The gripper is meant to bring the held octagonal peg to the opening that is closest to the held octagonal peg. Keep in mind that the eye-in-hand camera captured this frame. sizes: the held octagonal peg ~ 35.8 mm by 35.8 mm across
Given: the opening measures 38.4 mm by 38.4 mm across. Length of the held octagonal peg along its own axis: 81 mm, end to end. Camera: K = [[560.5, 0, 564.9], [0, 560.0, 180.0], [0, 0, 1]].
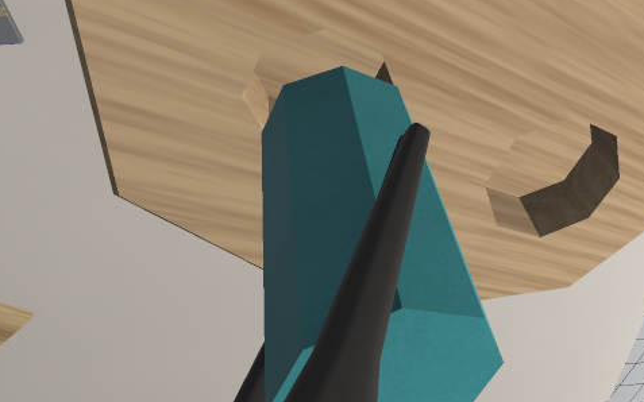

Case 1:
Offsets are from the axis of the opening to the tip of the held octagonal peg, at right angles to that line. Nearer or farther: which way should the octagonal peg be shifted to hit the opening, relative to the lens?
Nearer
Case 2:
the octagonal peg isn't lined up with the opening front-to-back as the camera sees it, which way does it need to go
forward, toward the camera
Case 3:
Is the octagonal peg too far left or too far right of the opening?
right
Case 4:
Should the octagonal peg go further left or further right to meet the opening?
left
